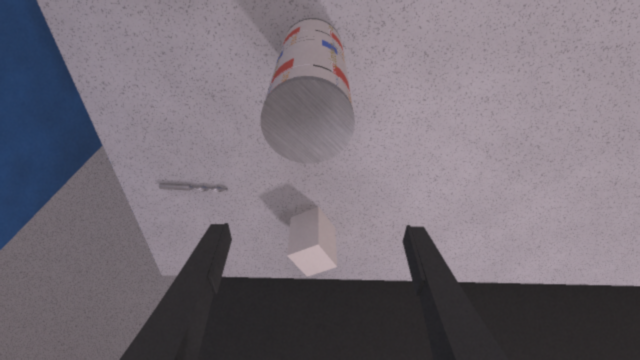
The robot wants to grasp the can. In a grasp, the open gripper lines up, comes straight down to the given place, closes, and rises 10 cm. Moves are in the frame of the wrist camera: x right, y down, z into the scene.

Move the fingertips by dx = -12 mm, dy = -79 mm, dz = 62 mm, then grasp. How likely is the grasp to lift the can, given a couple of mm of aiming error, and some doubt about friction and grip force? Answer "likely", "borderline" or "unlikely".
borderline
